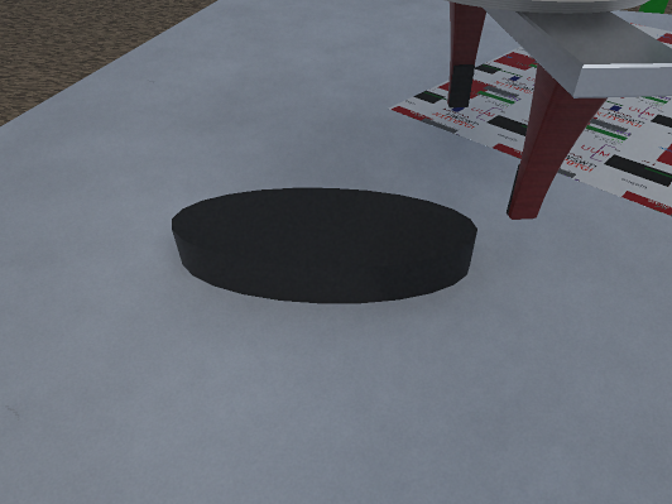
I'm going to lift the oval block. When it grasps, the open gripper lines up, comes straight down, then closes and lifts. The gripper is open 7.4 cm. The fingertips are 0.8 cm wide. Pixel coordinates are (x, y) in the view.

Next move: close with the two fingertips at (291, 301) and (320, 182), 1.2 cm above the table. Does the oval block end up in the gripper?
Yes
